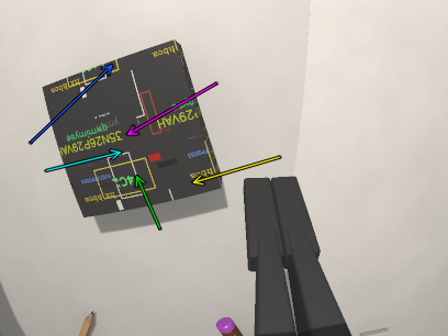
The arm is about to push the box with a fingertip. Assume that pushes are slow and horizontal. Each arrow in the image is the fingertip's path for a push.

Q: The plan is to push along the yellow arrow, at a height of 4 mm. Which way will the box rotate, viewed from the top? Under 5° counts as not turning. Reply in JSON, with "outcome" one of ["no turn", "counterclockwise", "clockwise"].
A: {"outcome": "clockwise"}
